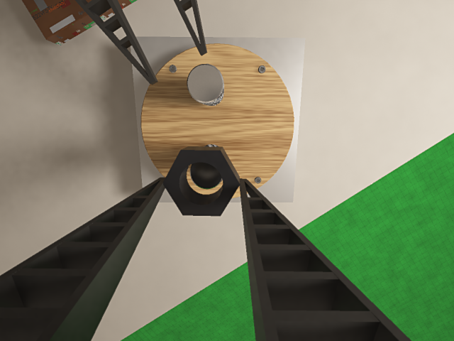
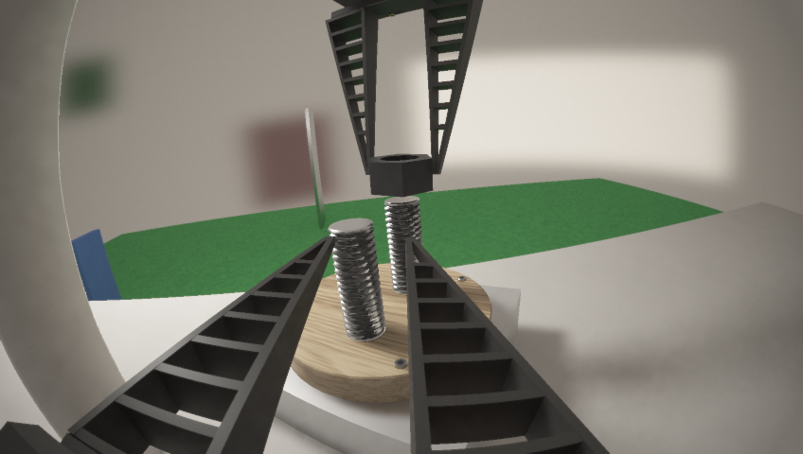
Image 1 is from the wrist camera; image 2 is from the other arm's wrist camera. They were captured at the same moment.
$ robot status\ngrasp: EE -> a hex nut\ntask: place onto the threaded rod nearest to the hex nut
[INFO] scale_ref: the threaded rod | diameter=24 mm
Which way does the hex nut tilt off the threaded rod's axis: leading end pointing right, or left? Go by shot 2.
Left

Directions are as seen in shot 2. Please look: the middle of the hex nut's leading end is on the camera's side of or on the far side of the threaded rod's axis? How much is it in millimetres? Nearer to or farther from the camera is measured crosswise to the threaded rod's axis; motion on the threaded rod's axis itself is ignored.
Camera's side, 0.1 mm

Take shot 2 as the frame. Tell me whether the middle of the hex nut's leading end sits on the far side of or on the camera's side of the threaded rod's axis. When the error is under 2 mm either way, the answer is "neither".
neither

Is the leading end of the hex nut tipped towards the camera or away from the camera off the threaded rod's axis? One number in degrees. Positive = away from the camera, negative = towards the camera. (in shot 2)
4

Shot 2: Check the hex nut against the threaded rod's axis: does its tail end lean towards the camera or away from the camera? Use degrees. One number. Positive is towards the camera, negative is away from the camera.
4

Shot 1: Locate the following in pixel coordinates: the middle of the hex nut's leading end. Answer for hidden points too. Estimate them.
(205, 176)

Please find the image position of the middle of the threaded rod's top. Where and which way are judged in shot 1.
(206, 173)

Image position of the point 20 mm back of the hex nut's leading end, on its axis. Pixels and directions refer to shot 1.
(201, 183)

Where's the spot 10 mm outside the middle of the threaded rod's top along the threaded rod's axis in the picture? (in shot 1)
(205, 177)

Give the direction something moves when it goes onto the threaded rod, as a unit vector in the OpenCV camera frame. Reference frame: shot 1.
[-0.01, -0.24, 0.97]

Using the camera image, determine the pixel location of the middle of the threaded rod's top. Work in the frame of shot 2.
(401, 199)

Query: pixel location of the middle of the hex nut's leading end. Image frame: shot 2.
(401, 188)

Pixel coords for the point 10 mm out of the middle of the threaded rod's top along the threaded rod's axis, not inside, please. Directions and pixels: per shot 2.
(400, 184)

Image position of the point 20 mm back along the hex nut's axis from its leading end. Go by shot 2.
(399, 158)

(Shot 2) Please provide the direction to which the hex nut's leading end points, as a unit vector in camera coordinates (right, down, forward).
[0.05, 0.94, 0.34]

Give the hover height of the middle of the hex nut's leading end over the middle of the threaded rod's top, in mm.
7.0 mm

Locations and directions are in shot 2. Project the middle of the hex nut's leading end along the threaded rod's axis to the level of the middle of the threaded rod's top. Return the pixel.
(402, 199)

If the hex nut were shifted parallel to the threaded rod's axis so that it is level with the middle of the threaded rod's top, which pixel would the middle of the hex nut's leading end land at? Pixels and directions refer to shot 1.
(206, 173)
